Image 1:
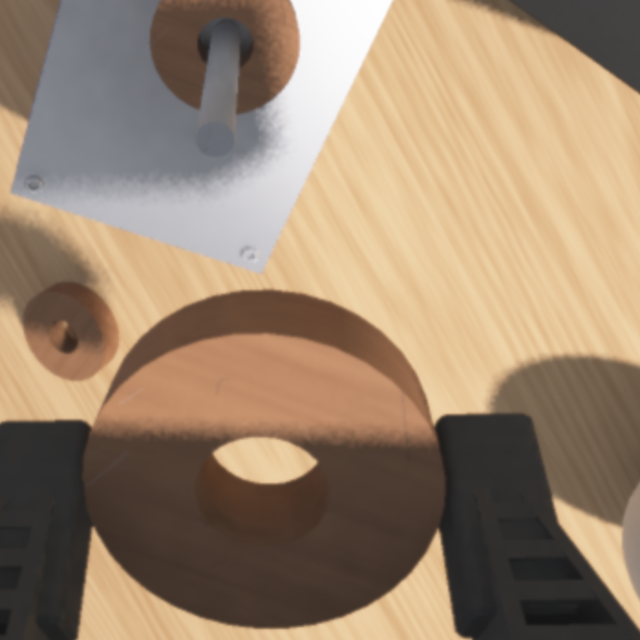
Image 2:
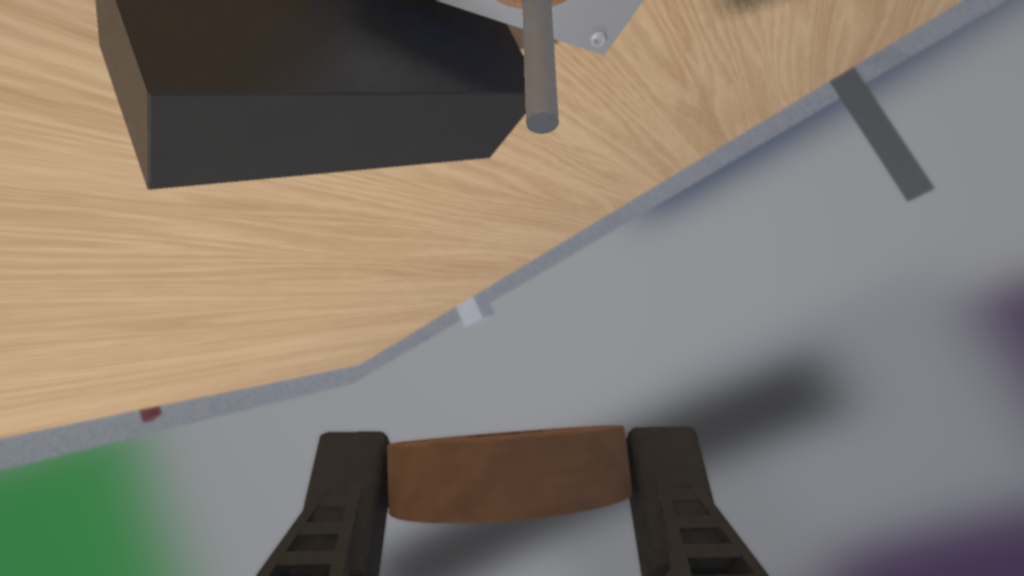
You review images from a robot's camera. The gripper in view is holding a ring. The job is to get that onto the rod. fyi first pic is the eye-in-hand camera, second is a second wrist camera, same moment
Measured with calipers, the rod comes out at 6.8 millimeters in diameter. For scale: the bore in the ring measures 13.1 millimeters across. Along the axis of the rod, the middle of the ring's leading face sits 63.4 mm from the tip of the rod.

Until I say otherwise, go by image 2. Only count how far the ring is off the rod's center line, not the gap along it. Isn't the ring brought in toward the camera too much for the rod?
Yes
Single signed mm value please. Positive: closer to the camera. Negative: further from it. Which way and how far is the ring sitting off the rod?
6.6
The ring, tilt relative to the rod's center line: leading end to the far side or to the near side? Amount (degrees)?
near side, 9.5°
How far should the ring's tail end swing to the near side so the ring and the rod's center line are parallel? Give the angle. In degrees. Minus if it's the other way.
9.5
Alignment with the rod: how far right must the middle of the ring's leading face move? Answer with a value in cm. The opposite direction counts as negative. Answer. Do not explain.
0.79
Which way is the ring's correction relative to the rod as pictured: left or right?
Right
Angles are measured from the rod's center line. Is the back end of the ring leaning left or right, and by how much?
Right, 3.1°
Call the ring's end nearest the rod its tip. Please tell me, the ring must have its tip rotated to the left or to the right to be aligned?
To the right.
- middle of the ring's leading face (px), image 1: (266, 434)
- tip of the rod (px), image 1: (215, 139)
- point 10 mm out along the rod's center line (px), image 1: (212, 165)
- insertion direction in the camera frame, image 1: [-0.02, -0.50, 0.87]
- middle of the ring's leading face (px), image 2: (506, 433)
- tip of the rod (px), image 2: (542, 123)
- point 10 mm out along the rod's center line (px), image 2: (544, 163)
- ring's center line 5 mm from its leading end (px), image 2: (508, 468)
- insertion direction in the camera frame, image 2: [-0.02, -0.92, 0.39]
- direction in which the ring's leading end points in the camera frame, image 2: [-0.08, -0.97, 0.23]
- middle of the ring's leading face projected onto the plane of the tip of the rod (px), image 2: (502, 102)
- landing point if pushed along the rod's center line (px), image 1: (262, 171)
